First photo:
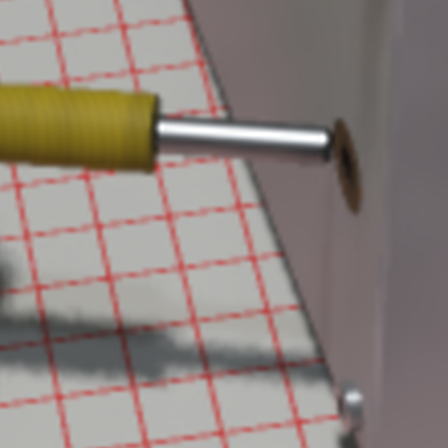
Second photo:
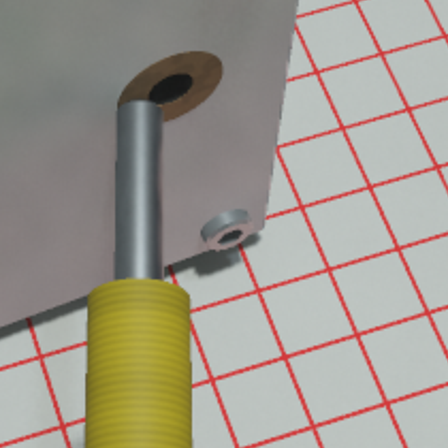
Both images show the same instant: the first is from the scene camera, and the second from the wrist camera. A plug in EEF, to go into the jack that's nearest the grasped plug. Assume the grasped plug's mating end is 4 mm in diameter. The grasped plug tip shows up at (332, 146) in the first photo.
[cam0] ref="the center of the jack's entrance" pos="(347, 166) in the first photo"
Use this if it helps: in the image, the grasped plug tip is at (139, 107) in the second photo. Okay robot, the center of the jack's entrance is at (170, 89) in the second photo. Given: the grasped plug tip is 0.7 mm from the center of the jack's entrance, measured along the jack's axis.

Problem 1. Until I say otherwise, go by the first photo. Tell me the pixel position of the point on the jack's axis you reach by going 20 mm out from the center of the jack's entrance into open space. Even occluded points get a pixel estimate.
(152, 202)
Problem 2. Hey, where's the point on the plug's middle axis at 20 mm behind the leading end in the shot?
(135, 132)
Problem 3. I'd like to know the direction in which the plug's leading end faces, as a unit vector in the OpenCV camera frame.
[0.98, 0.08, -0.16]
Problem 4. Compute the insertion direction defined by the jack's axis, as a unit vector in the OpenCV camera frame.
[0.97, -0.19, 0.12]
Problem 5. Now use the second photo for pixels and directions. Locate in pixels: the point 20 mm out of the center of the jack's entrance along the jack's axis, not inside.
(266, 281)
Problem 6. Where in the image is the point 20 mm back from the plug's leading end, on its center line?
(138, 322)
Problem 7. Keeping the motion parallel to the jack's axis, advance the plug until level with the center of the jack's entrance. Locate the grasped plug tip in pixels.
(136, 101)
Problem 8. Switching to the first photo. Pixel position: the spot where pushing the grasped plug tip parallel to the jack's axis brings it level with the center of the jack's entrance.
(338, 145)
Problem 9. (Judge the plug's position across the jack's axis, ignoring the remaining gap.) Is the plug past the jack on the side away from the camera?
Yes
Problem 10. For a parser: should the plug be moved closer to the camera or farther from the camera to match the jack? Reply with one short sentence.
It should be moved closer to the camera.
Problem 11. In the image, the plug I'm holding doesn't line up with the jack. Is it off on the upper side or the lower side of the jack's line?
upper
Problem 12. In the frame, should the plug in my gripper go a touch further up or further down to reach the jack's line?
down
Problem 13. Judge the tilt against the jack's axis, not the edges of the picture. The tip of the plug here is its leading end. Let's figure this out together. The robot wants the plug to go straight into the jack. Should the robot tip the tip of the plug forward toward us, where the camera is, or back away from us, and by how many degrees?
Back away from us, 17 degrees.
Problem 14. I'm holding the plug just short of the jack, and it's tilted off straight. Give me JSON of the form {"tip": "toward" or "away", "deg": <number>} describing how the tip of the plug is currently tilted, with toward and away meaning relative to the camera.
{"tip": "toward", "deg": 17}
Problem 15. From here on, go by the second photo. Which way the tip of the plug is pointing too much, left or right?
It points too much to the right.
